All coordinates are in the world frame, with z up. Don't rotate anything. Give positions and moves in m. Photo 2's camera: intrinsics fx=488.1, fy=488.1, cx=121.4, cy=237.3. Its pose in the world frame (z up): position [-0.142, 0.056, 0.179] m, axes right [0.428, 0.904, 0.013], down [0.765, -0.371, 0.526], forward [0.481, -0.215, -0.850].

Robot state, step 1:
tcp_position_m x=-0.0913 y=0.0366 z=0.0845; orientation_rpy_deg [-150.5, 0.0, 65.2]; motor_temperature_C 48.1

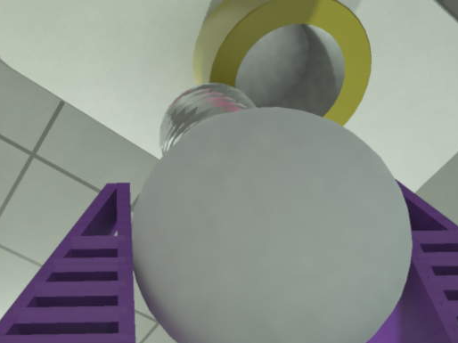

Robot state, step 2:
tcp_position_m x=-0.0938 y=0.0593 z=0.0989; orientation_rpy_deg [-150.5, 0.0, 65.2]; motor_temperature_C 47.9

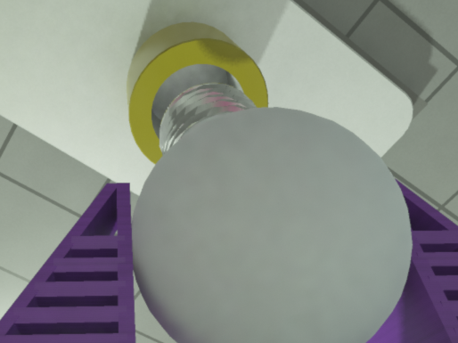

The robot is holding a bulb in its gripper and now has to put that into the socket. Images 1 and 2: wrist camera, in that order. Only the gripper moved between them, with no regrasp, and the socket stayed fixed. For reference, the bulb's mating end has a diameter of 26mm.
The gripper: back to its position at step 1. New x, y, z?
x=-0.0913 y=0.0366 z=0.0845
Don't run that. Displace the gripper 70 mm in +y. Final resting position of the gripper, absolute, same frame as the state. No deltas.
x=-0.0938 y=0.1293 z=0.0989
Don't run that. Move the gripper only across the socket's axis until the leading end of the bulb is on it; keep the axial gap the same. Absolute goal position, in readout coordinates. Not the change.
x=-0.0935 y=0.0592 z=0.0989
